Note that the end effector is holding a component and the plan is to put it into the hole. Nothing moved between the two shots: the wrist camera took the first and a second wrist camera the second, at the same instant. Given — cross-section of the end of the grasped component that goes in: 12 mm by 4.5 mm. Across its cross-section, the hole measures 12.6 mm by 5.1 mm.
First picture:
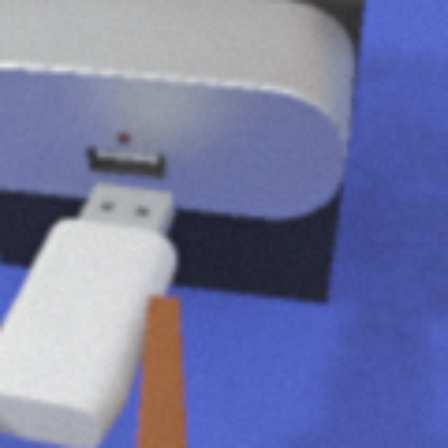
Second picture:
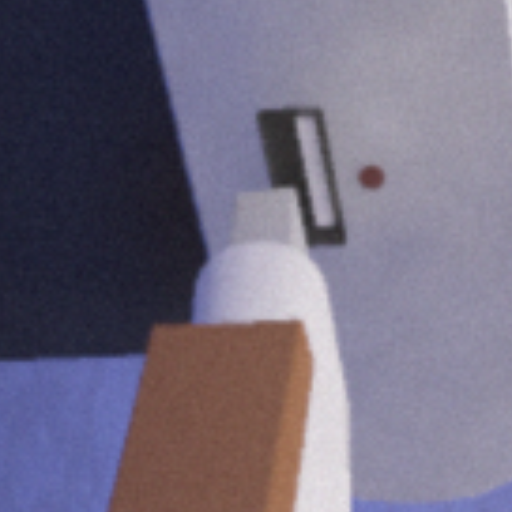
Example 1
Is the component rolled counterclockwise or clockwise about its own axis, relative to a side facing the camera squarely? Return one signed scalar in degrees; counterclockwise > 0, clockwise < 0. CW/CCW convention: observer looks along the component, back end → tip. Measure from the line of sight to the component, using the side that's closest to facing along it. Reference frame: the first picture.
21
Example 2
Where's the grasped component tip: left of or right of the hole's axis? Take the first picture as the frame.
Right
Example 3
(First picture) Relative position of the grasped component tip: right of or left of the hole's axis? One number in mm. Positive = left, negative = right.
-3.0
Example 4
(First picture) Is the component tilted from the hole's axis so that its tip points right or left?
Right
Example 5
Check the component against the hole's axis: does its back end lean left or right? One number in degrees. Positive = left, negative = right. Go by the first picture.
5
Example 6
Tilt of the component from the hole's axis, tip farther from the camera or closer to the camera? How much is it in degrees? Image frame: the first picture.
Farther, 7 deg
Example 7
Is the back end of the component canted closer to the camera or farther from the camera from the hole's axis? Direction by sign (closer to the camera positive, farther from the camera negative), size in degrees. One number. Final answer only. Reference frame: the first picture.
7
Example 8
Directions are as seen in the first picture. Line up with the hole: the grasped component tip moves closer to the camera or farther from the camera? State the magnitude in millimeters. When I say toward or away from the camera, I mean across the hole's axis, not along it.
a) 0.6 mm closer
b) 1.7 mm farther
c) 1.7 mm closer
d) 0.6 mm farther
a
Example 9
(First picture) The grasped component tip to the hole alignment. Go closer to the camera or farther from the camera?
Closer
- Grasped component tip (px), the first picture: (135, 199)
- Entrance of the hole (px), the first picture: (125, 163)
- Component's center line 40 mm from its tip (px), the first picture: (52, 386)
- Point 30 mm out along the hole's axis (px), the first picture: (78, 309)
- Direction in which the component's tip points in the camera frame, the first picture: [0.19, -0.65, 0.74]
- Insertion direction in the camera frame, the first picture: [0.15, -0.75, 0.64]
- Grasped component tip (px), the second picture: (278, 258)
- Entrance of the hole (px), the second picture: (302, 179)
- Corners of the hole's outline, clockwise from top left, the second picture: (254, 109), (321, 106), (348, 245), (284, 248)
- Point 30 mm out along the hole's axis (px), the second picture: (236, 435)
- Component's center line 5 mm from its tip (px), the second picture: (276, 295)
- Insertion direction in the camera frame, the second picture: [0.04, -0.65, 0.76]
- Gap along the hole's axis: 6.3 mm
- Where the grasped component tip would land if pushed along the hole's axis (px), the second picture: (290, 210)
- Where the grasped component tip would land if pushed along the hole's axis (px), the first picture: (143, 171)
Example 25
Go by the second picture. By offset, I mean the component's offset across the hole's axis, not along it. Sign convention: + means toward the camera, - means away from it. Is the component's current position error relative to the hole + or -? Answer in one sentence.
The error is -.
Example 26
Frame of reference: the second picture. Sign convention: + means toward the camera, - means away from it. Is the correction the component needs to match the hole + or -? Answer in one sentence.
The correction is +.
